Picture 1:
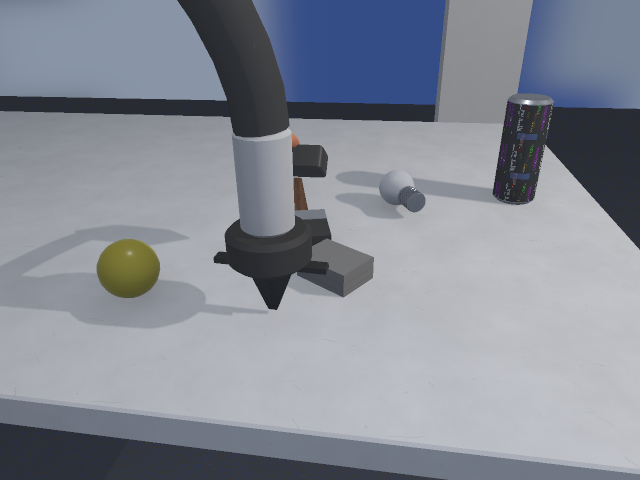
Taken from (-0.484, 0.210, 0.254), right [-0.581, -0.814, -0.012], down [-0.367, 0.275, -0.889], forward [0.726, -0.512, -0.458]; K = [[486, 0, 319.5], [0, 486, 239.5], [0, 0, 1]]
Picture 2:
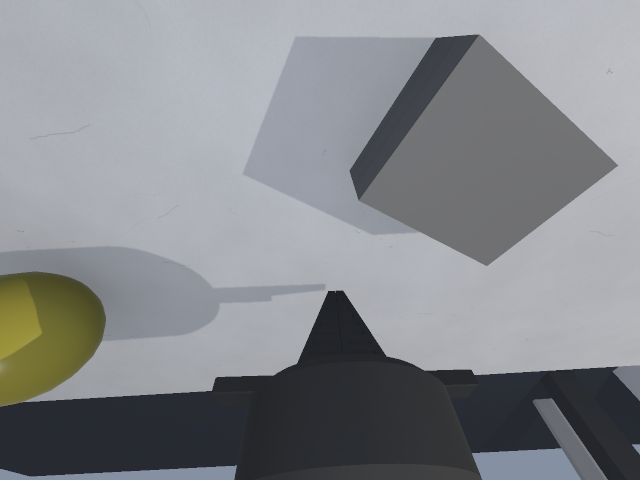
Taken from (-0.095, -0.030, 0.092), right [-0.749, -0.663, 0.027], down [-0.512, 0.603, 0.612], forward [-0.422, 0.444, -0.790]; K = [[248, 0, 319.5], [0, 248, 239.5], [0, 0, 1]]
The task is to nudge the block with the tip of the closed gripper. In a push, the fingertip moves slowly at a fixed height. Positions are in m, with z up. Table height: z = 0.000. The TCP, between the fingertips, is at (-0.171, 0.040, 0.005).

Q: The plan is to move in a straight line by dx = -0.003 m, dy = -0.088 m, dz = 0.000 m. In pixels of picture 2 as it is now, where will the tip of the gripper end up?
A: (502, 178)

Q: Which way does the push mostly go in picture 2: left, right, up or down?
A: right

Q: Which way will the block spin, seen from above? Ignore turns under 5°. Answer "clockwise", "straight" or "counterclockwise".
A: counterclockwise

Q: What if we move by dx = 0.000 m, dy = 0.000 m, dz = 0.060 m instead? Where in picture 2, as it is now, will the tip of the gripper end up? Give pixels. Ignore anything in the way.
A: (349, 431)

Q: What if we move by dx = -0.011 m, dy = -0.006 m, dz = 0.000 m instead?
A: (357, 297)

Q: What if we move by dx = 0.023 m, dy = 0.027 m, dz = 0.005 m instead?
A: (269, 309)

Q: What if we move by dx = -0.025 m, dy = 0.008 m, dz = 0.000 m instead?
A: (356, 319)

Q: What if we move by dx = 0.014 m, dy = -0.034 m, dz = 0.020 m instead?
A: (374, 274)
